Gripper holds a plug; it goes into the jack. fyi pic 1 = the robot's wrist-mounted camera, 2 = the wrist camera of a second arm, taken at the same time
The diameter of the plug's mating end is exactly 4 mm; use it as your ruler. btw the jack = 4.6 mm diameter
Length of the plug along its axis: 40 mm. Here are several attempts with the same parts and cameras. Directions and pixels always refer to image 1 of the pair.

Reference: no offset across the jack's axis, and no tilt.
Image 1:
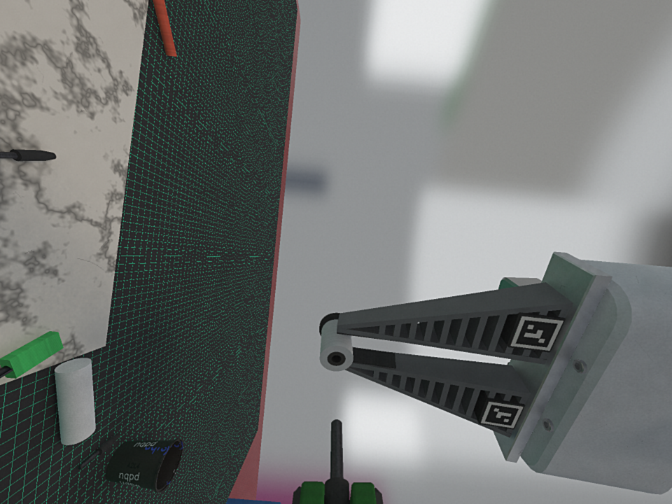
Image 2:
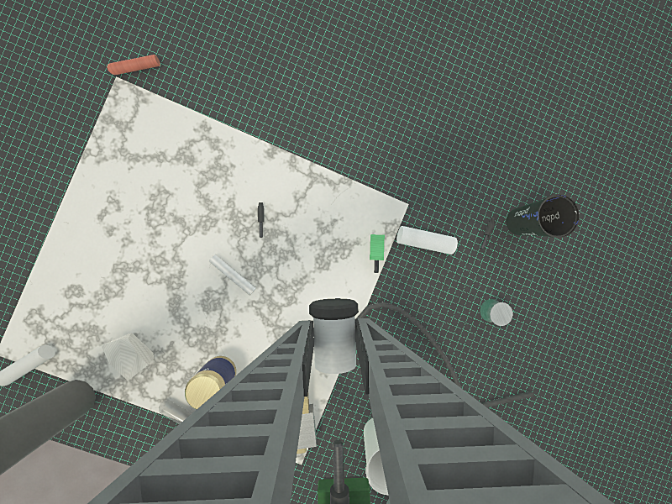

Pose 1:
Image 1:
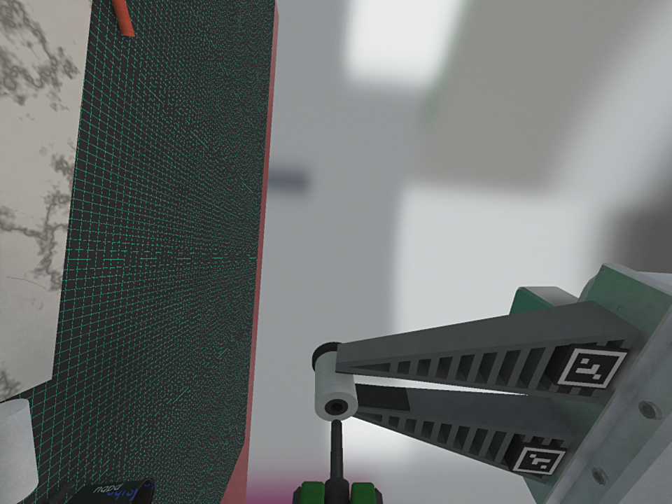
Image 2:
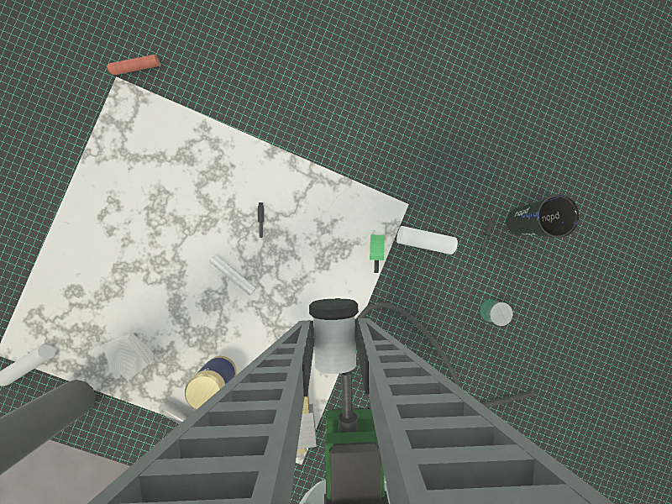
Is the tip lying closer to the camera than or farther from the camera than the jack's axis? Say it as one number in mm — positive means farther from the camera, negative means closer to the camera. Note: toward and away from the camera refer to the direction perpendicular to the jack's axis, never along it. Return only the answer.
+4
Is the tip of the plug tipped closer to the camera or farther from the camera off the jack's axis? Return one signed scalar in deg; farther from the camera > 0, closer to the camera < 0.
0
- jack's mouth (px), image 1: (336, 407)
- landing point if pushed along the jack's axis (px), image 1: (336, 414)

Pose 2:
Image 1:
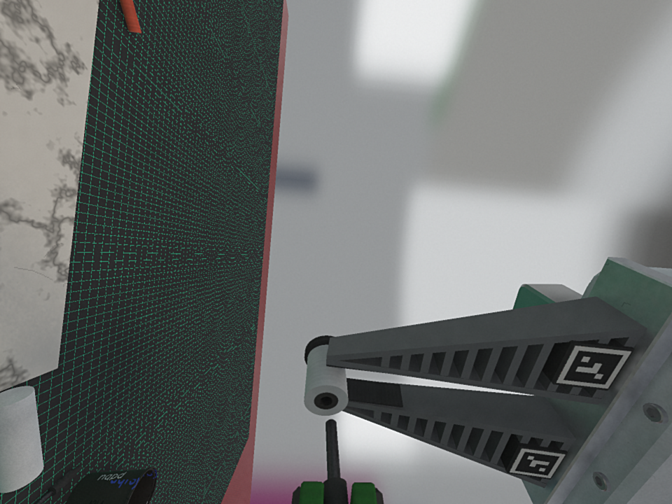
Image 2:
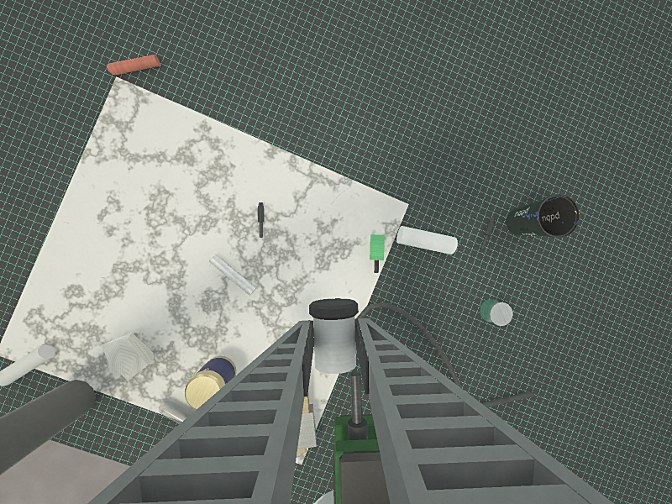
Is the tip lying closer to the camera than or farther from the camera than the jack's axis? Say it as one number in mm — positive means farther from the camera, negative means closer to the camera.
+7
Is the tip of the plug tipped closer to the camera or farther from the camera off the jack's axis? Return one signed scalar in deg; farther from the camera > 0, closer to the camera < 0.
0
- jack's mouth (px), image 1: (326, 401)
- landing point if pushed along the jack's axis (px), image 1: (330, 414)

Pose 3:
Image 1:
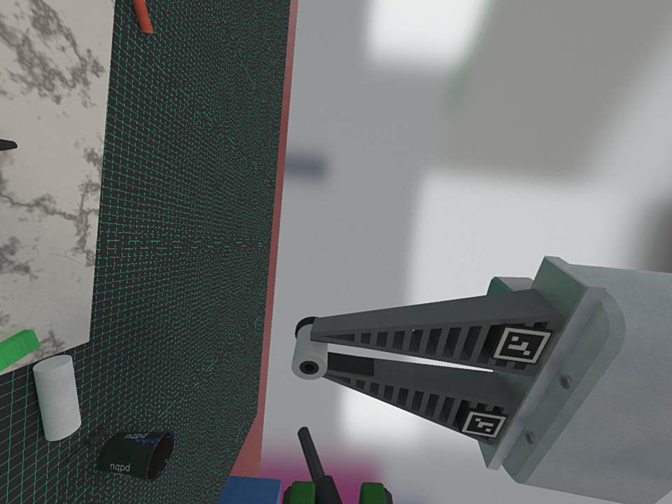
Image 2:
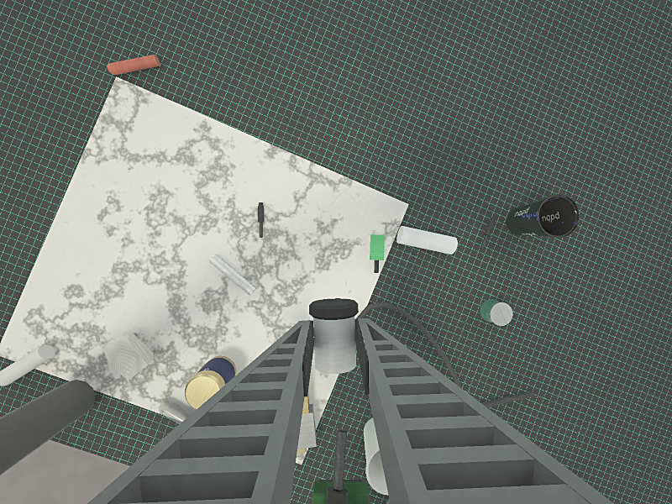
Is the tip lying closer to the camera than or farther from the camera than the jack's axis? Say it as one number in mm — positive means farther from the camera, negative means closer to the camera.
+2
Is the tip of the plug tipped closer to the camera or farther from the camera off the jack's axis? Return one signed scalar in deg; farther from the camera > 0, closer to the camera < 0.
+11
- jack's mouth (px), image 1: (309, 367)
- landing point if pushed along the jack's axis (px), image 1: (309, 370)
